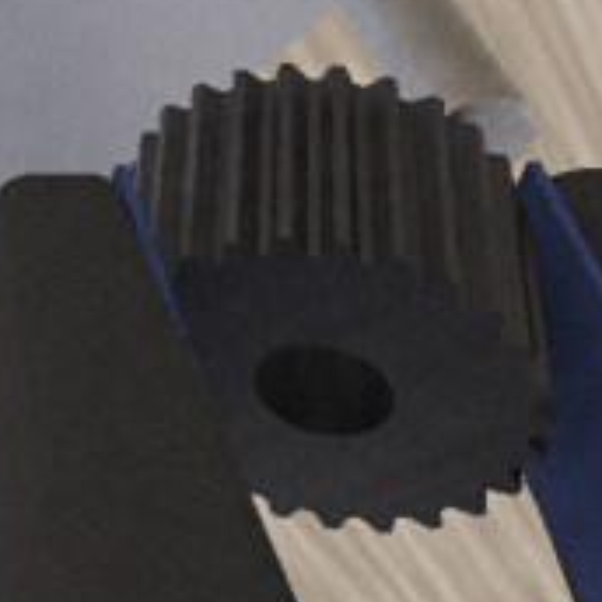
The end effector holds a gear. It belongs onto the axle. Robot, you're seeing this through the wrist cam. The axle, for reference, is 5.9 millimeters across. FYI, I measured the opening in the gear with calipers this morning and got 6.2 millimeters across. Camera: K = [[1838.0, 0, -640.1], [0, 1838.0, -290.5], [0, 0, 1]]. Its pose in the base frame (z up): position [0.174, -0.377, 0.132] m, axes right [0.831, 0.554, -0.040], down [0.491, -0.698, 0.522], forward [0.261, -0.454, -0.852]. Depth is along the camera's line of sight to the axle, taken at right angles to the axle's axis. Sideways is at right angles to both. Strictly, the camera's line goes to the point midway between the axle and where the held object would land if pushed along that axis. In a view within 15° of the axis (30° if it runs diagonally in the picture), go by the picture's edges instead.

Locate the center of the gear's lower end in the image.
[321, 205]

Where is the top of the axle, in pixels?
[488, 141]

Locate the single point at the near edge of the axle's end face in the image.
[474, 116]

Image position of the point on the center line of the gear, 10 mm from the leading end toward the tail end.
[322, 336]

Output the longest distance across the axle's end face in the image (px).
92 px

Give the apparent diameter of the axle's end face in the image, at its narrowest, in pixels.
57 px

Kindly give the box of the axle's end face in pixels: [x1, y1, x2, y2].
[444, 110, 533, 172]

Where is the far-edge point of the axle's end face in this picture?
[502, 167]

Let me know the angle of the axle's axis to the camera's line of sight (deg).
51 deg

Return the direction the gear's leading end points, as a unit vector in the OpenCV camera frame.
[0.40, -0.47, 0.78]

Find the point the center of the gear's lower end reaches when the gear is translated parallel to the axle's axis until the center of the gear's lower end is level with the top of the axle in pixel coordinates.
[294, 156]

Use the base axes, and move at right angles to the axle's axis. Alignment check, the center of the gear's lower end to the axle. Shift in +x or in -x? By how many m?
+x, 0.0079 m

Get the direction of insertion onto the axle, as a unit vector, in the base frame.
[0.00, 0.00, -1.00]

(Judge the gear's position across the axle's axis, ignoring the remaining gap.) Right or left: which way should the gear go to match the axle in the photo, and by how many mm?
Right, 9.4 mm

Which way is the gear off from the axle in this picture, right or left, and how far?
Left, 9.4 mm

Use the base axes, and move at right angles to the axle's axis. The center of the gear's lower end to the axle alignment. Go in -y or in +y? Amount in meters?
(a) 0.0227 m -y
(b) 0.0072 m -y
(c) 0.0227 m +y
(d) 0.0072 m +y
d

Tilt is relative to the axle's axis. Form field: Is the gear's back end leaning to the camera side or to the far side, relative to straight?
The back end leans 13° to the camera side.

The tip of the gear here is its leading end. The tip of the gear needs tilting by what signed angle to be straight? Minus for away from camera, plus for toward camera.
+13°

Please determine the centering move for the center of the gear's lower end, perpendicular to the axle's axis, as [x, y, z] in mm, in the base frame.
[7.9, 7.2, 0.0]

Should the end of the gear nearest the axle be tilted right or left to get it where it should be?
left

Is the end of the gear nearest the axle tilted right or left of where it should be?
right

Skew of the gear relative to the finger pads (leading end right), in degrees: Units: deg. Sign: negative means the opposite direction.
21

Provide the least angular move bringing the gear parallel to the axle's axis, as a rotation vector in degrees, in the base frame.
[-12, 18, 0]

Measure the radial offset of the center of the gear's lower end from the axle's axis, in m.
0.0107 m
